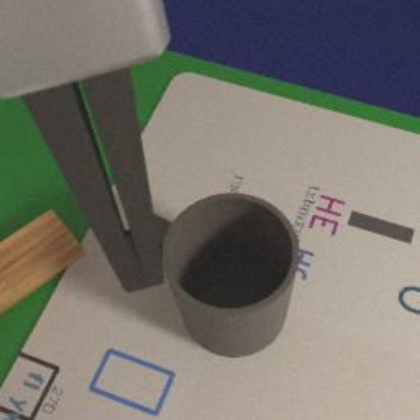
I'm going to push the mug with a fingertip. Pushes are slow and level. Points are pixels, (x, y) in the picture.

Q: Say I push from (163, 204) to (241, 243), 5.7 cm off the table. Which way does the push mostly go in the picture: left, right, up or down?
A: right

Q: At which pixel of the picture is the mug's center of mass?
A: (224, 281)

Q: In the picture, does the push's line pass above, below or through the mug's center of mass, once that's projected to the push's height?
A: Above it

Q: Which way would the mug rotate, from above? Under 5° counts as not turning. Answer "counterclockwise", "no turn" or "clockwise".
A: clockwise
